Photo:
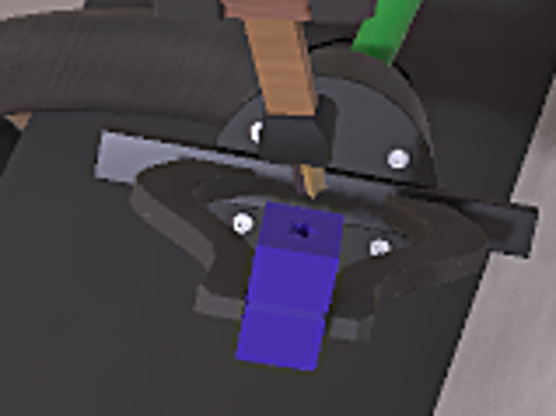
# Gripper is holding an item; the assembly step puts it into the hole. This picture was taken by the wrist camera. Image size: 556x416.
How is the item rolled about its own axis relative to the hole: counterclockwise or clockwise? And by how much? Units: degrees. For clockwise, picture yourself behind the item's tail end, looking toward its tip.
Unclear from this view: somewhere between 32° clockwise and 20° counterclockwise. I'd look again from closer, or from another side.
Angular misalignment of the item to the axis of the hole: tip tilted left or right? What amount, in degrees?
Right, 13°
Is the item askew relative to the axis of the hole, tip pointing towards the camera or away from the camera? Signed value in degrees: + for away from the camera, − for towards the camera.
28
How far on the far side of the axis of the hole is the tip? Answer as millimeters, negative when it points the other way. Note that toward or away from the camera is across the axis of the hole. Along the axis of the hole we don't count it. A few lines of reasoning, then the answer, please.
Tip at (311, 187), hole at (302, 229)
Gap along the axis ≈ 9.4 mm
Pushed straight in, it lands at (301, 237)
Its miss has a component of 8.5 px towards the camera
Scale that way ≈ 3.57 px/mm
Offset = 8.5 / 3.57 = 2.4 mm
Answer: -2.4
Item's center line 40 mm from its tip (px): (272, 19)
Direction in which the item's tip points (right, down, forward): [0.01, 0.63, 0.78]
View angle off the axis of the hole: 56°
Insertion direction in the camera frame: [-0.23, 0.89, 0.40]
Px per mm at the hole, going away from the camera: 3.5
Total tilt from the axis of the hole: 30°
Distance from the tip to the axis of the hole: 2.4 mm
